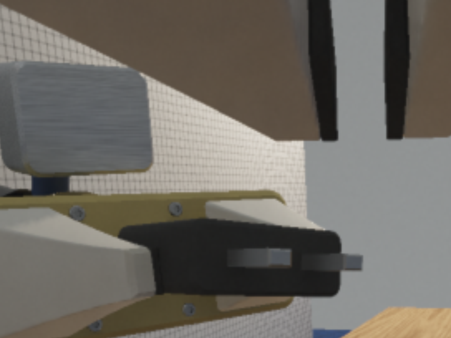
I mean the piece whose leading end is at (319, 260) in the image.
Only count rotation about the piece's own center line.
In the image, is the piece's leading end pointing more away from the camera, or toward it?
toward
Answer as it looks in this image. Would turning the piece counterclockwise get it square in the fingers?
yes
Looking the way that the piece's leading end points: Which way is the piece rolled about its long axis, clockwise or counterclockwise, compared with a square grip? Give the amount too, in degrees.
8° counterclockwise
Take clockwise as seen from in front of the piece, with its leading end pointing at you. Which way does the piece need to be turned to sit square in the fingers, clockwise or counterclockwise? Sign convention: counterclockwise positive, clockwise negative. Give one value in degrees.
8
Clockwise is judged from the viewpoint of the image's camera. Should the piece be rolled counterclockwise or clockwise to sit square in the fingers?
counterclockwise
